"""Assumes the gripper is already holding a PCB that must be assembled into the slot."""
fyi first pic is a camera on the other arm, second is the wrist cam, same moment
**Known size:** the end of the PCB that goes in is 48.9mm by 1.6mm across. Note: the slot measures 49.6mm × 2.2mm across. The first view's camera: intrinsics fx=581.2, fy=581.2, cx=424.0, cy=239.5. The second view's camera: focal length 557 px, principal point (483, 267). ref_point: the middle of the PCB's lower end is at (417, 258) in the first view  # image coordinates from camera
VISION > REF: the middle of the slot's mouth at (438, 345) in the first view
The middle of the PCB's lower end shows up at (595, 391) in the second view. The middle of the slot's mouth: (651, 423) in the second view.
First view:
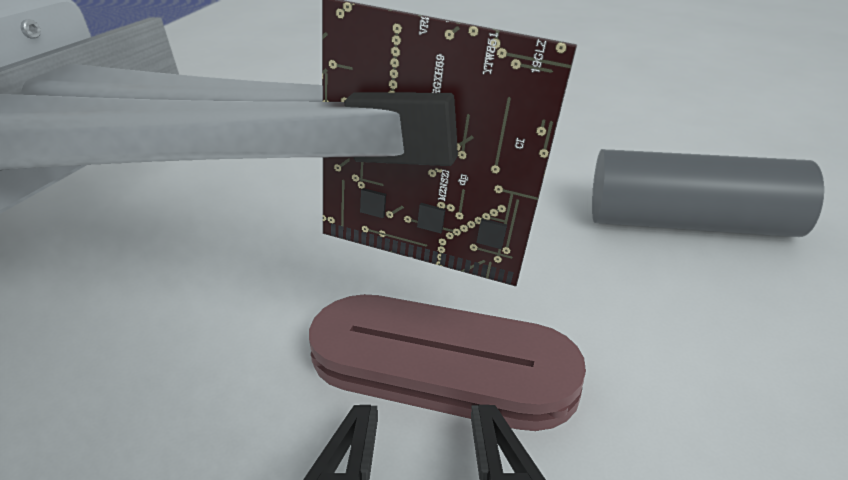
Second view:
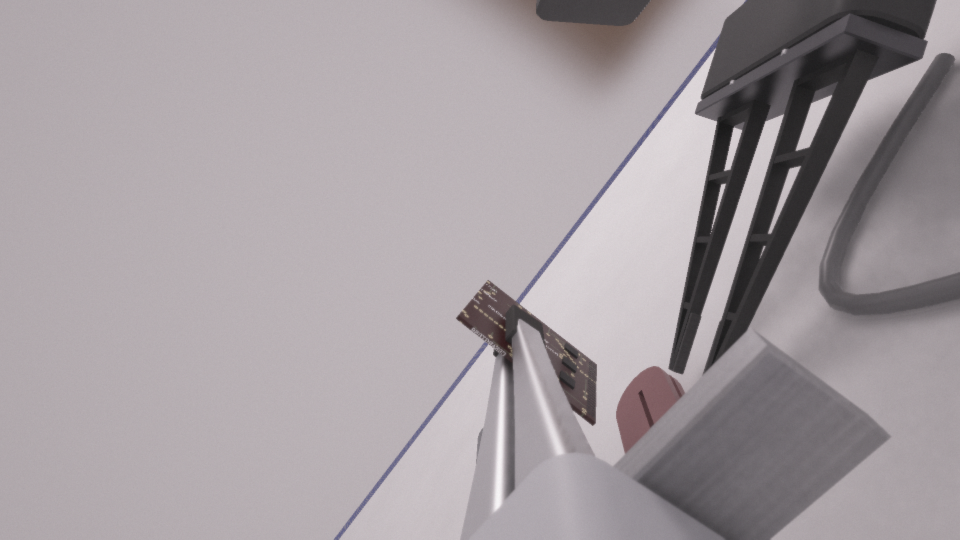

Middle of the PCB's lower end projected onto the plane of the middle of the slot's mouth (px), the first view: (419, 339)
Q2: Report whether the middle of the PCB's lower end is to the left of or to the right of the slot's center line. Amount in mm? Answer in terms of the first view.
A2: Left, 5.2 mm
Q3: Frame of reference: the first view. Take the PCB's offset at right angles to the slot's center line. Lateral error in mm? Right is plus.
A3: -5.2 mm
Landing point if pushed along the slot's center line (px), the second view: (653, 433)
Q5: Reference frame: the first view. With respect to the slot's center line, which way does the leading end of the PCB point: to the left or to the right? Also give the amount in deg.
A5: Left, 7 deg
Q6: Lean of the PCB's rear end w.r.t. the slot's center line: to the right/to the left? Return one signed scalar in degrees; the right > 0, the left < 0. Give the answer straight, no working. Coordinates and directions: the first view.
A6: 7
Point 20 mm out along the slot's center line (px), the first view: (438, 284)
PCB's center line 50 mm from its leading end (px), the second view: (485, 306)
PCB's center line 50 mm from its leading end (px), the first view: (441, 49)
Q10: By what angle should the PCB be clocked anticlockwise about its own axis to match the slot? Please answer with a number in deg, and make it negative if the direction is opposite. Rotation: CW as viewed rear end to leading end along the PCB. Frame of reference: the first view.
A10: 1
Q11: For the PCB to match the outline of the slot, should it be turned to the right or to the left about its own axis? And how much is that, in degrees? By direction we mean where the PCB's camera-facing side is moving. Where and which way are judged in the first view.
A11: Right, 1 deg
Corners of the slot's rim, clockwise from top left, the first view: (352, 325), (534, 361), (533, 367), (349, 330)
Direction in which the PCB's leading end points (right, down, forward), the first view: [-0.10, 0.81, 0.58]
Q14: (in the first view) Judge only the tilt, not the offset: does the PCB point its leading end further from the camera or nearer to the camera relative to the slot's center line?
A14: Further
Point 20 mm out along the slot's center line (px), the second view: (608, 393)
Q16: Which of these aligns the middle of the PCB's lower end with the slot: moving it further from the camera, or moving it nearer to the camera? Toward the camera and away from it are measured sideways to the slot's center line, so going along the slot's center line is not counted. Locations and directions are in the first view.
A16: Nearer
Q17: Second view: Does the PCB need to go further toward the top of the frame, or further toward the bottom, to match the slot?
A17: Further toward the top
